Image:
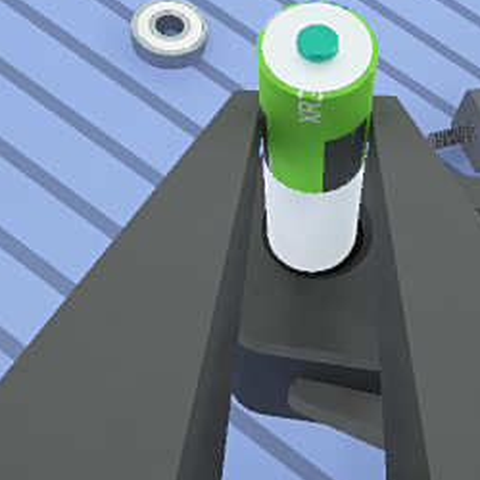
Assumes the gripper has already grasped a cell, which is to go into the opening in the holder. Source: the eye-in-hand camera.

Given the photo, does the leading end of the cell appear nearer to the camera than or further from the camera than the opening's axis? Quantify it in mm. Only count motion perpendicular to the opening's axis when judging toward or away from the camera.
Nearer, 1.6 mm
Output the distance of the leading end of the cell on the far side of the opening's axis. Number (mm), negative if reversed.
-1.6
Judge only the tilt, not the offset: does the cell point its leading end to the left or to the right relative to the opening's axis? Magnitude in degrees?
Right, 1 degree
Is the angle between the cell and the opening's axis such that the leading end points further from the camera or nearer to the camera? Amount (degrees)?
Further, 3 degrees
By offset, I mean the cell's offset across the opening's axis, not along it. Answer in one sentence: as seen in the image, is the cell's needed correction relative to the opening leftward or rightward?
Its needed correction is rightward.
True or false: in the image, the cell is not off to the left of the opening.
False
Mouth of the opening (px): [317, 228]
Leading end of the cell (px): [311, 232]
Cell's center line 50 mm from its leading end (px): [317, 46]
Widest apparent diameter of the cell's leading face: 87 px
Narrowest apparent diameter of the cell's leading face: 78 px
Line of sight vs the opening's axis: 29 degrees
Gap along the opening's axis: 1.7 mm
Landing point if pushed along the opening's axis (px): [311, 236]
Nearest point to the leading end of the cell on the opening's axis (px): [318, 223]
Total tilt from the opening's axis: 4 degrees
